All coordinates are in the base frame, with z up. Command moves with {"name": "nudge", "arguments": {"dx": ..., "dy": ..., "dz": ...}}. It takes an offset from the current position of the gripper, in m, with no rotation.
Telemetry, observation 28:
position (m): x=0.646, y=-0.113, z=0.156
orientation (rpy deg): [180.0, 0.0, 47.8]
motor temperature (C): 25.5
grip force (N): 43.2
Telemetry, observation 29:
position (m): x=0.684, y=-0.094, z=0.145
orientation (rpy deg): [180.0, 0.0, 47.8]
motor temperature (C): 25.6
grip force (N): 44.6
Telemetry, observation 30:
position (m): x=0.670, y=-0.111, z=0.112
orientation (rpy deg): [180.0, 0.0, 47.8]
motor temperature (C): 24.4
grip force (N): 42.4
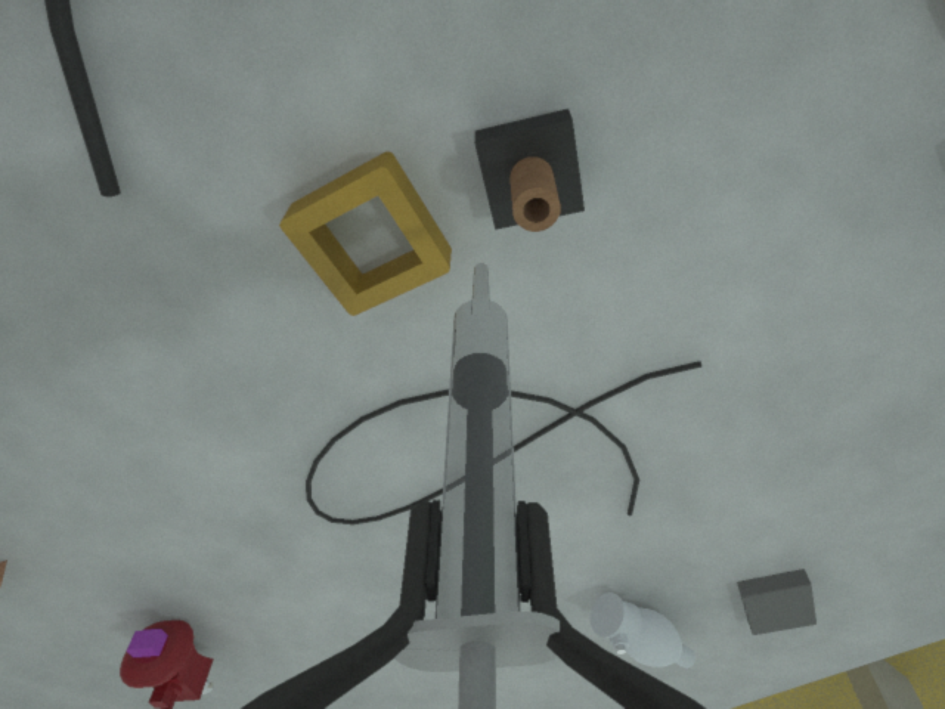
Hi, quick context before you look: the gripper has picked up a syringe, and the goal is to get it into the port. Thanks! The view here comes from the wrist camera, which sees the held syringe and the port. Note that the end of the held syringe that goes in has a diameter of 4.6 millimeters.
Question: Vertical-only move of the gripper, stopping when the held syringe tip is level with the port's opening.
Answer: {"name": "nudge", "arguments": {"dx": 0.000, "dy": 0.000, "dz": -0.007}}
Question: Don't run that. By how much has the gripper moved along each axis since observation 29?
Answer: x=-0.014, y=-0.017, z=-0.033
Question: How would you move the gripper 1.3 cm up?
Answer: {"name": "nudge", "arguments": {"dx": 0.000, "dy": 0.000, "dz": 0.013}}
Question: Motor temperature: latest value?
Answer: 24.4 C
